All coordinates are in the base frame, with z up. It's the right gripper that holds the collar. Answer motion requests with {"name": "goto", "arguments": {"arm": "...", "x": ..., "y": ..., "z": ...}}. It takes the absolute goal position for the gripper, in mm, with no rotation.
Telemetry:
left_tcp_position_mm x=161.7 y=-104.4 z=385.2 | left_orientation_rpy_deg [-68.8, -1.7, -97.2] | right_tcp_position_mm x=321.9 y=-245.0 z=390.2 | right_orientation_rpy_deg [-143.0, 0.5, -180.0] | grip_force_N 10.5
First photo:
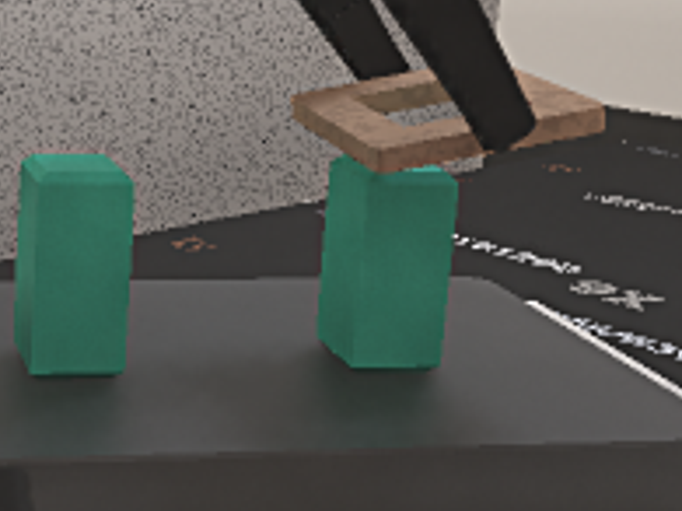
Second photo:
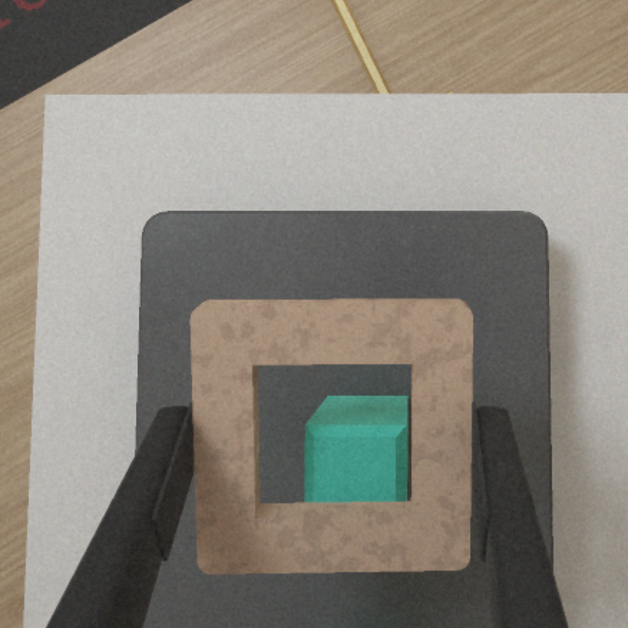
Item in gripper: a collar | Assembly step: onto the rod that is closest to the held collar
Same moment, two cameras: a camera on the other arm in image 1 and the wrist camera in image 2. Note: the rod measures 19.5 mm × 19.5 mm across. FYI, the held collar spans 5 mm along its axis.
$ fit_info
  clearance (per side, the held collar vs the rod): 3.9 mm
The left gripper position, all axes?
x=161.7 y=-104.4 z=385.2
